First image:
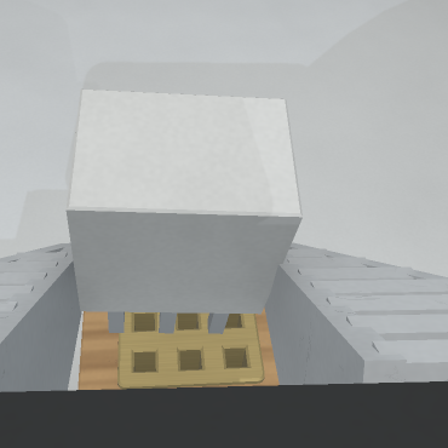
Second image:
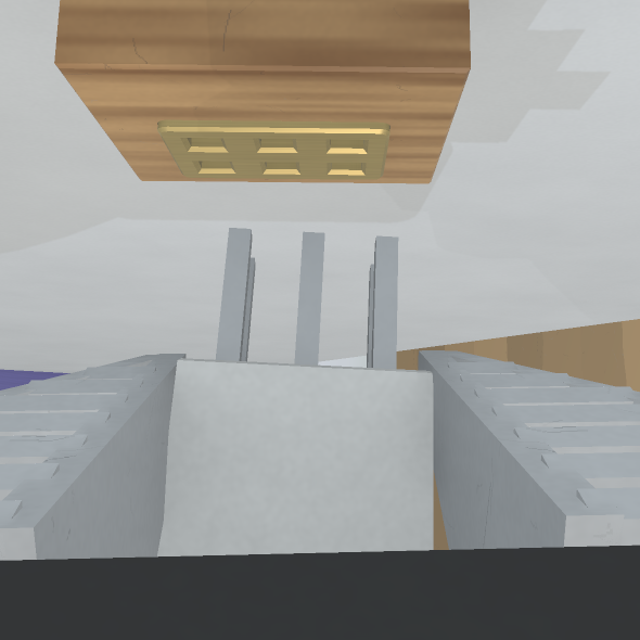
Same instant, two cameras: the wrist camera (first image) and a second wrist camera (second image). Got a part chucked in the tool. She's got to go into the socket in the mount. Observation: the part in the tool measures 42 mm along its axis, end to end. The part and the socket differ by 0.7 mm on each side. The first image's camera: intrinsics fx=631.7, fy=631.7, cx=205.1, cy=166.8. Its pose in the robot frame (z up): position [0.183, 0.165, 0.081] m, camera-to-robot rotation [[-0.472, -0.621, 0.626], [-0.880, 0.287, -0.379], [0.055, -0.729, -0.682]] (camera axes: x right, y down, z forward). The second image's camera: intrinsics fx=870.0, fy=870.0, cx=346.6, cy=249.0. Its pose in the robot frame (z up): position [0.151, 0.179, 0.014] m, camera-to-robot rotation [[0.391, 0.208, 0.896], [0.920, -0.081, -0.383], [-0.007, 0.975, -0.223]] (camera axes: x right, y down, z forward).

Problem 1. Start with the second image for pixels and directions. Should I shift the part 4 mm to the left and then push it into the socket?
Not yet. Swing the part's tail end 2° to the right and 11° further from the camera, pivoting on its tip. Twist it 2° anticlockwise, as seen from its tail end. Then make that move, and slide it straight in.
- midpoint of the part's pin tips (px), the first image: (166, 303)
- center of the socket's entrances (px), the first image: (189, 338)
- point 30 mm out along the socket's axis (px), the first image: (197, 226)
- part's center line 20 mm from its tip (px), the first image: (173, 244)
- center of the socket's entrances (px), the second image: (278, 157)
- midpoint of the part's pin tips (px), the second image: (313, 251)
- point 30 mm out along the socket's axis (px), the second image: (271, 418)
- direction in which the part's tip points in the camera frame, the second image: [0.04, -0.91, 0.40]
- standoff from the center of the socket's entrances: 11 mm
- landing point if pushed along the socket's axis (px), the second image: (314, 157)
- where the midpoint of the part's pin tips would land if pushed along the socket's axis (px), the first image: (165, 339)
